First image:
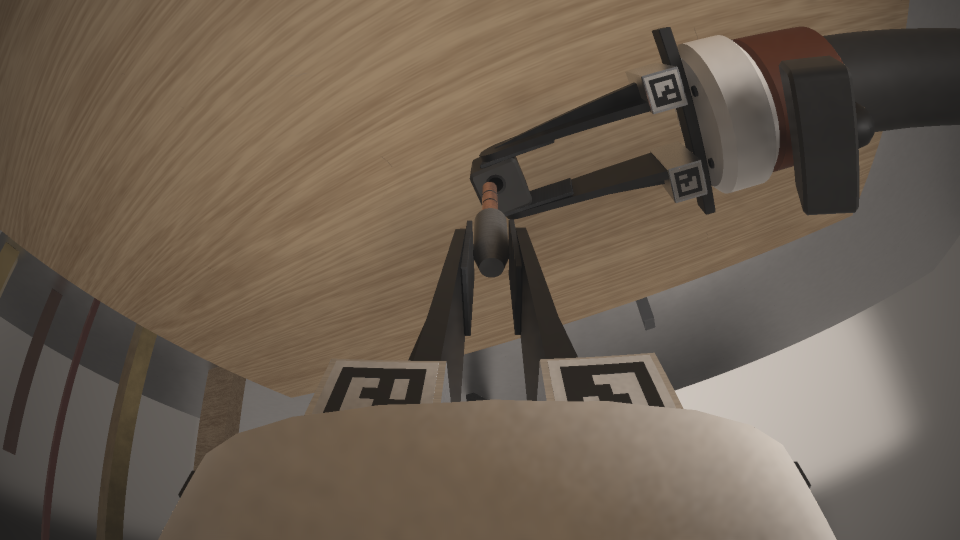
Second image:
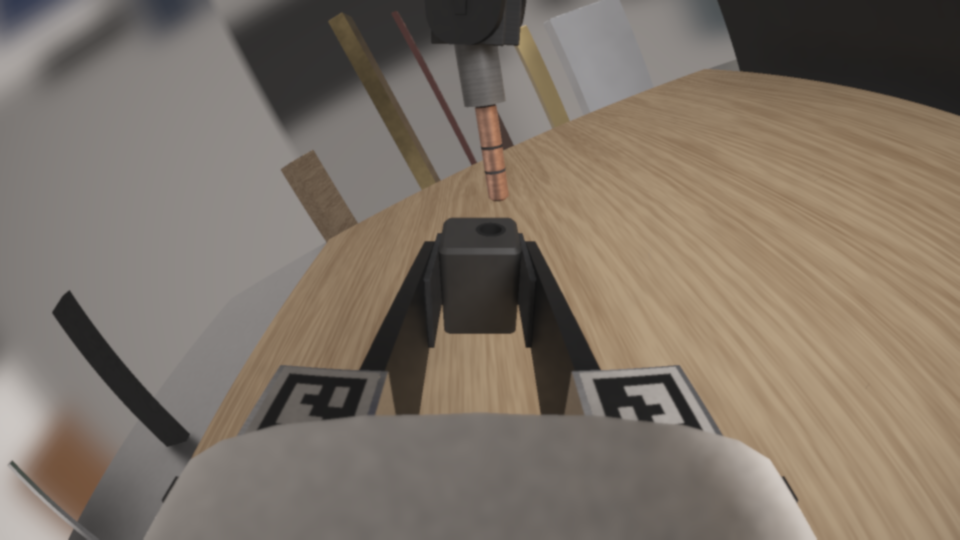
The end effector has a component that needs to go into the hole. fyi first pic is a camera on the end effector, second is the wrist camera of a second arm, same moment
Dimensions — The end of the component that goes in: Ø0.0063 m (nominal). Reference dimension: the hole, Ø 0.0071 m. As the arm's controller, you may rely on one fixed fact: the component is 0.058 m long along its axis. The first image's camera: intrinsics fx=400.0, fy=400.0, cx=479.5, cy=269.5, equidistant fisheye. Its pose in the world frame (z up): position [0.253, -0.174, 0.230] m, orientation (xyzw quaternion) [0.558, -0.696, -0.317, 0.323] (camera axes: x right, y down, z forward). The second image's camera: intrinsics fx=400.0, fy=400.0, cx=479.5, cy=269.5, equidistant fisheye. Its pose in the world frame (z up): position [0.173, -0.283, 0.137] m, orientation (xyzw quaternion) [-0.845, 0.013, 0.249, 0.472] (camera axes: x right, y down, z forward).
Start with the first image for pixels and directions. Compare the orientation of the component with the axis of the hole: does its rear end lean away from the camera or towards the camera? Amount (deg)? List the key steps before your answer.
If it were straight, the component would be seen about 16° from end-on
It's seen about 26° from end-on
Its rear end leans 26 - 16 = 10° away from the camera, so its leading end points towards the camera
So: away, 10 degrees
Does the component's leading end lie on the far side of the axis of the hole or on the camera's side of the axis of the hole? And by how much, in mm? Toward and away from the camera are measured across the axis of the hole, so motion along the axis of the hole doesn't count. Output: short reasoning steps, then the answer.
The first image: leading end at [489, 187], hole at [495, 184]
The second image: leading end at [499, 199], hole at [490, 229]
Let g be the gap along the axis, d the offset away from the first image's camera, and s the offset to the right in the first image
s ≈ -2.8 mm
In the first image it looks 1.0 mm out along the axis: 0.28 g + 0.96 d + 0.03 s = 1.0
In the second image it looks 9.5 mm out along the axis: 0.89 g + 0.14 d - 0.43 s = 9.5
Solving: g = 9.6 mm, d = -1.7 mm
So: camera's side, 1.7 mm
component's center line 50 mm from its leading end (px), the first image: [491, 252]
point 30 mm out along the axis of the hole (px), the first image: [497, 205]
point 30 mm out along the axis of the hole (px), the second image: [492, 136]
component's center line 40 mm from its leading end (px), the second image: [479, 69]
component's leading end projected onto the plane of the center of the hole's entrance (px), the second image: [498, 226]
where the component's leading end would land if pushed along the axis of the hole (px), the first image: [489, 181]
